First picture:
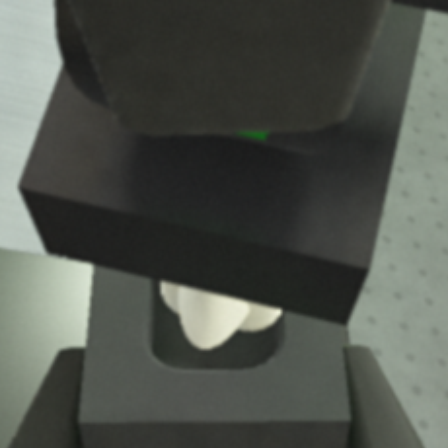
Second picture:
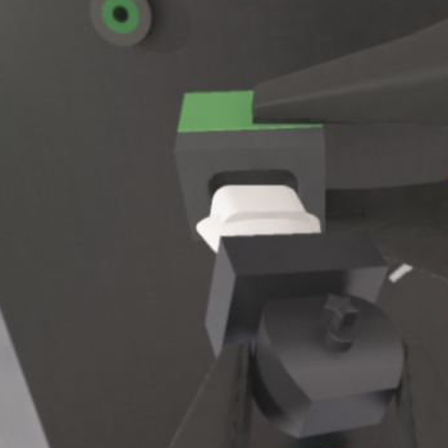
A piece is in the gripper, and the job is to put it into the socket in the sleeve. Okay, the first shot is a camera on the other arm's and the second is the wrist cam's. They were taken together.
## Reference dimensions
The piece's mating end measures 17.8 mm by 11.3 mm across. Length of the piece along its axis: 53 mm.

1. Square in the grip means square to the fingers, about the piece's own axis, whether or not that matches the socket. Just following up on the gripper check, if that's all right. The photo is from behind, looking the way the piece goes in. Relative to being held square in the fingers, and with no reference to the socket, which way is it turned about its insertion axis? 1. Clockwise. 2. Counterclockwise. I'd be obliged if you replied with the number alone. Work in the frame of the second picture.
1
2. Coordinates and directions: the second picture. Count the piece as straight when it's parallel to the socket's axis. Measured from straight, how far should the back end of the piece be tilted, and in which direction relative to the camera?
2°, away from the camera
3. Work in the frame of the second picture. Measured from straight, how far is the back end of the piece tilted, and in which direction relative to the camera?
2°, toward the camera
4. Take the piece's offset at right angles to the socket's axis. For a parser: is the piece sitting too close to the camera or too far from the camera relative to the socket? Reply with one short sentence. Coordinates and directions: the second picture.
It is too close to the camera.
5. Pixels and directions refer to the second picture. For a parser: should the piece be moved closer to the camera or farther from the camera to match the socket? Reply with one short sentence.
It should be moved farther from the camera.
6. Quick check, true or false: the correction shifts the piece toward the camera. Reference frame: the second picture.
False
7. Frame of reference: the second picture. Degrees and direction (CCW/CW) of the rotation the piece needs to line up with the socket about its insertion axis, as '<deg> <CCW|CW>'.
15 CCW
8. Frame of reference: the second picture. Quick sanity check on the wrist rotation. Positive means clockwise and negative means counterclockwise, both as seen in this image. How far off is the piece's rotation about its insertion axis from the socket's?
15°
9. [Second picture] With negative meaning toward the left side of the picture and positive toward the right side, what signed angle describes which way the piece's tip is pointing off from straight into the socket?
-17°
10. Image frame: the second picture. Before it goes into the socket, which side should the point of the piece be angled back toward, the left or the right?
It should be angled back toward the right.
